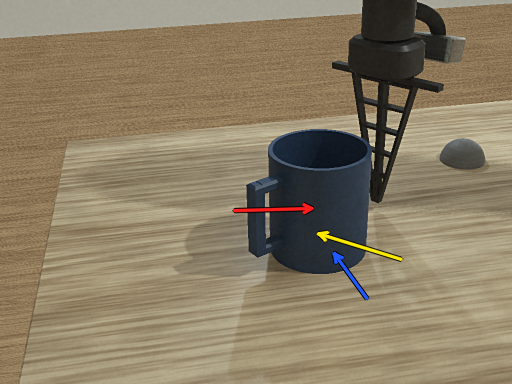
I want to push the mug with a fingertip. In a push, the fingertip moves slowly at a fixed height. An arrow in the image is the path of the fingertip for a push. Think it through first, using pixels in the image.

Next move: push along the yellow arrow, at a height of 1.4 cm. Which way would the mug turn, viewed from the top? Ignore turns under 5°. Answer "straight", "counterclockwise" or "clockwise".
Center of mass: (313, 209)
Path: (400, 259) to (318, 233)
Looking along the push, its line passes 0.6 cm right of the center of mass.
Pushing on the right turns it counterclockwise.
Answer: counterclockwise
